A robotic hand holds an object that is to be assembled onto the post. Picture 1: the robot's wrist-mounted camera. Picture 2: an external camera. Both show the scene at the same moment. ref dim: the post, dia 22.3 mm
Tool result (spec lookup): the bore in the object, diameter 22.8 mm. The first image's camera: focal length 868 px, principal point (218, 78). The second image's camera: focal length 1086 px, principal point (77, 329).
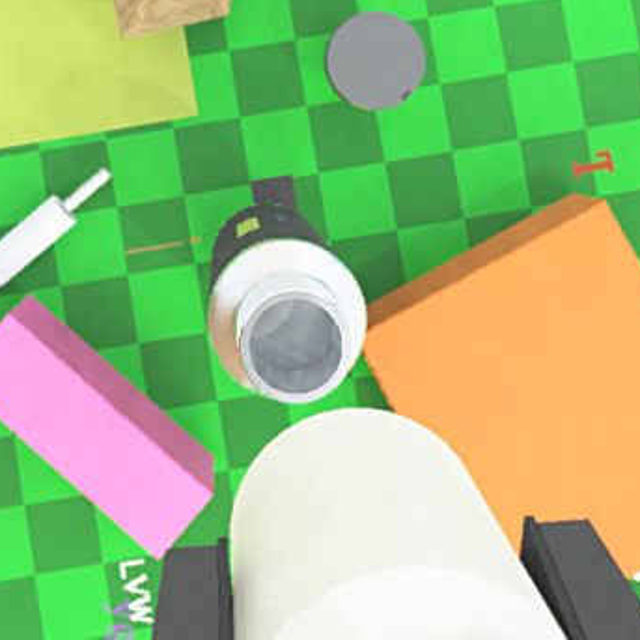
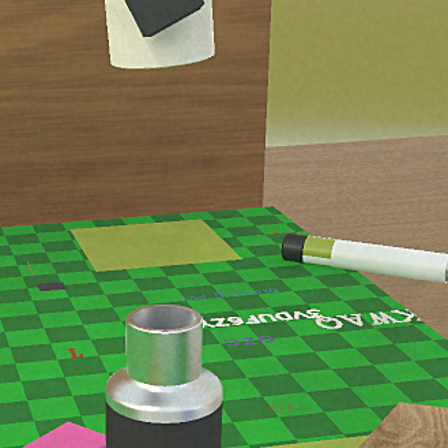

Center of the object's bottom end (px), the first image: (356, 531)
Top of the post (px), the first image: (295, 346)
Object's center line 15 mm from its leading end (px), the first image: (382, 622)
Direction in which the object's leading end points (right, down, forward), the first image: [0.00, -0.04, 1.00]
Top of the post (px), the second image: (164, 317)
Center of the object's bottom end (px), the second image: (162, 58)
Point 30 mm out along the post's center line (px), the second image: (165, 217)
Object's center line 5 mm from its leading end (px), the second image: (161, 39)
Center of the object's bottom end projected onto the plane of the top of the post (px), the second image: (161, 317)
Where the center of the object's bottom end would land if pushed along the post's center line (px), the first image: (297, 351)
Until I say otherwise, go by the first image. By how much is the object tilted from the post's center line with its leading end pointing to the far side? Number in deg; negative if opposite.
-5
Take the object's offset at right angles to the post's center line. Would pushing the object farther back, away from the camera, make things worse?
Yes
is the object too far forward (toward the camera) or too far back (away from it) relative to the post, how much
too far back, 1.0 mm
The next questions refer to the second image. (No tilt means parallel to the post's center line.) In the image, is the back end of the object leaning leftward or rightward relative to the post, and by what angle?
Leftward, 5°
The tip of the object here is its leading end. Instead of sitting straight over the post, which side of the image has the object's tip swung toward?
Right
